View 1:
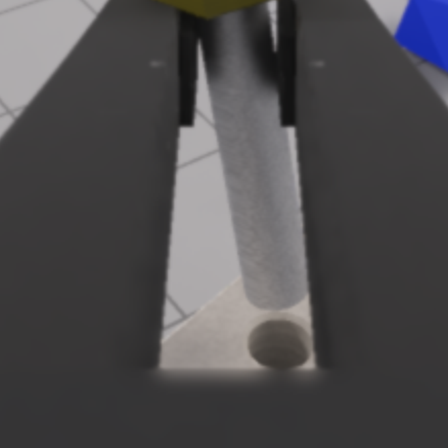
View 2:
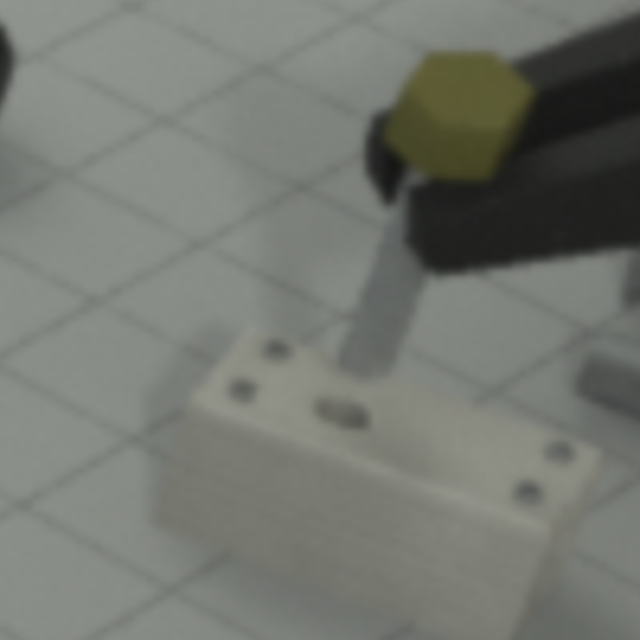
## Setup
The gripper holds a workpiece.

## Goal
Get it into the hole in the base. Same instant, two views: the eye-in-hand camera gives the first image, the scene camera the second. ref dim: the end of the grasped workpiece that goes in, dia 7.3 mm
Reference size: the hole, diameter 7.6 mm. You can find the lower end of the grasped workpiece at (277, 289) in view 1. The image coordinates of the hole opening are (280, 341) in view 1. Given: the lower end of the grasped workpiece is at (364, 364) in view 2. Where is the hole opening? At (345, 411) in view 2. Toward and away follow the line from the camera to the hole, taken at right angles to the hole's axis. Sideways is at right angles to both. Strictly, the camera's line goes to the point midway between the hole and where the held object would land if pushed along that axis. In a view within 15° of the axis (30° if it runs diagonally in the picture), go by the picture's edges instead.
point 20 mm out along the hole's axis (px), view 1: (291, 209)
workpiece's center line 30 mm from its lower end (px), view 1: (240, 61)
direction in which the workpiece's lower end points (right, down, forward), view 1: [0.14, 0.88, 0.46]
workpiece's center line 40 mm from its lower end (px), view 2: (448, 141)
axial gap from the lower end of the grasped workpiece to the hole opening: 8.1 mm
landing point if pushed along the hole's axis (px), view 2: (347, 414)
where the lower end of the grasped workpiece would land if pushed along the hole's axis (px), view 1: (273, 340)
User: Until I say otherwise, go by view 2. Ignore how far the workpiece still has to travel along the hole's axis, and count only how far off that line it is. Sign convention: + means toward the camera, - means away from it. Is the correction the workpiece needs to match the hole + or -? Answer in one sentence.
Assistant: The correction is -.
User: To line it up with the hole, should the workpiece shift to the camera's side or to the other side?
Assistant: the other side
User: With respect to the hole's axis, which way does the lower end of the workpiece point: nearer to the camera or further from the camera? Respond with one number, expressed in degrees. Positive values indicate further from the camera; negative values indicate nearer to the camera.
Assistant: 11.3
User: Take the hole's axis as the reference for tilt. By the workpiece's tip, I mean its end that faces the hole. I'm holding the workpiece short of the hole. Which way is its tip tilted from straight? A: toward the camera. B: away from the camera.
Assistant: B
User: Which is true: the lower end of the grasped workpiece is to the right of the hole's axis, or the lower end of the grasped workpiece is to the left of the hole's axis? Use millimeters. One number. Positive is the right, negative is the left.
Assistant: 0.4
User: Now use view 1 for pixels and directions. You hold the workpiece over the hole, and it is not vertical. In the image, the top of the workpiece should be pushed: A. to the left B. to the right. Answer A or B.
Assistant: B
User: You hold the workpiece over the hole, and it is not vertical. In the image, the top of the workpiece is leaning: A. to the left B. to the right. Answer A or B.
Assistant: A
